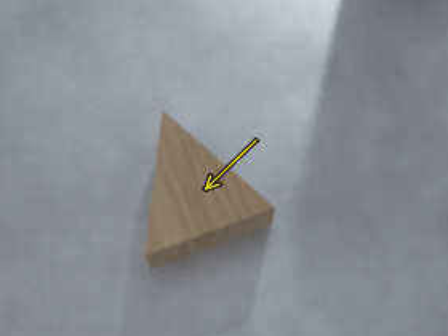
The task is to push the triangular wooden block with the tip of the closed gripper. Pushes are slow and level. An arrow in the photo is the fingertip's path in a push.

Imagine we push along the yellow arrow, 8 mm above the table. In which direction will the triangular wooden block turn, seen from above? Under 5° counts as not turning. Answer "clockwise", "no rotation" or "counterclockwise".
no rotation
